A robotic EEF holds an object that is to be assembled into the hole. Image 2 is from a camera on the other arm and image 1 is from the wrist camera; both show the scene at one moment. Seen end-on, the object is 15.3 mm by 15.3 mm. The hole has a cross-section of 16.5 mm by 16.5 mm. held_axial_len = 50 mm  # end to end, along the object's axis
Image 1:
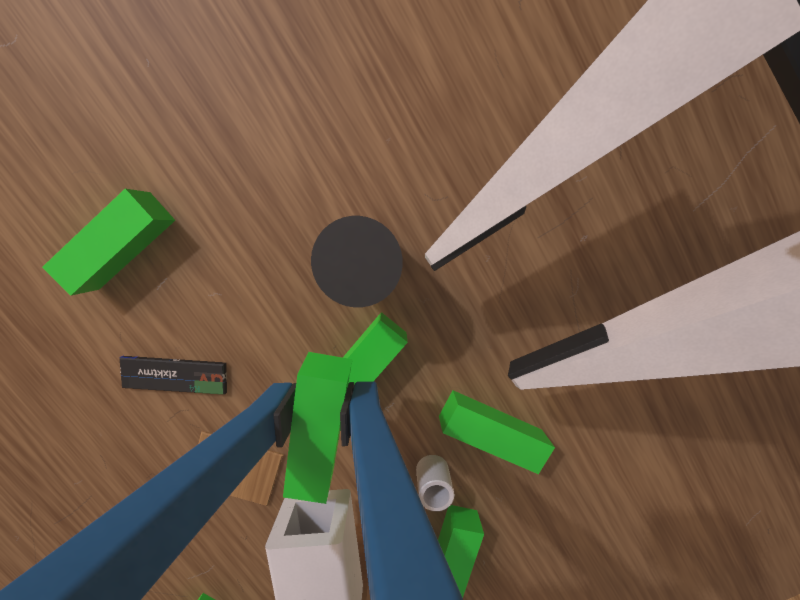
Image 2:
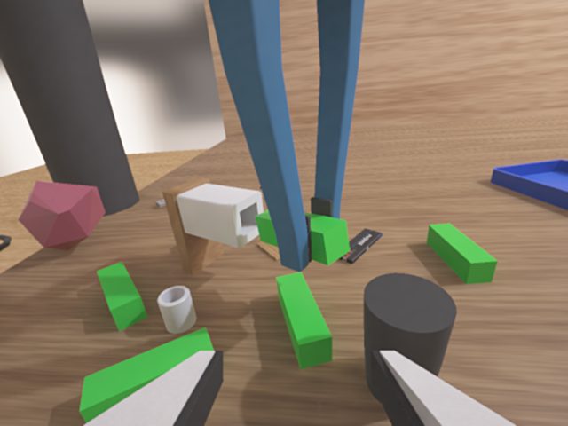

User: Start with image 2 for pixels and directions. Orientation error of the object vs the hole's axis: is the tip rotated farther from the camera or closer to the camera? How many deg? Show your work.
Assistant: If it were straight, the object would be seen about 56° from end-on
It's seen about 39° from end-on
Its rear end leans 56 - 39 = 17° closer to the camera, so its tip points farther from the camera
Answer: farther, 17 deg
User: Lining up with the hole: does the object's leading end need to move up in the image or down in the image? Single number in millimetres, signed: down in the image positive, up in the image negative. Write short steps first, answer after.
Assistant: Tip at [268, 223], hole at [250, 219]
Gap along the axis ≈ 14.5 mm
Pushed straight in, it lands at [248, 219]
Its miss has a component of 0.5 px down in the image
Scale that way ≈ 1.67 px/mm
Offset = 0.5 / 1.67 = 0.3 mm
Answer: -0.3
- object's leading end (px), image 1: [309, 483]
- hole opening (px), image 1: [311, 516]
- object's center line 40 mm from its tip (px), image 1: [323, 391]
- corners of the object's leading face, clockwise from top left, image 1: [294, 464], [333, 470], [326, 504], [282, 497]
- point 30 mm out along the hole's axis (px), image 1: [300, 445]
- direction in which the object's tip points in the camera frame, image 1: [-0.19, 0.93, 0.33]
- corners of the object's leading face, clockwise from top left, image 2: [254, 215], [276, 206], [280, 230], [260, 241]
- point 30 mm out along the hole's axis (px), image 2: [293, 228]
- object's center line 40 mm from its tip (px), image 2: [320, 238]
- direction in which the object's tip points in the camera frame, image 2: [-0.65, -0.14, 0.75]
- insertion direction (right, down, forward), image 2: [-0.84, -0.16, 0.51]
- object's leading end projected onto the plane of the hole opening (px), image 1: [314, 517]
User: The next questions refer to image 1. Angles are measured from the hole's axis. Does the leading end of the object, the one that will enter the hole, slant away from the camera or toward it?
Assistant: away
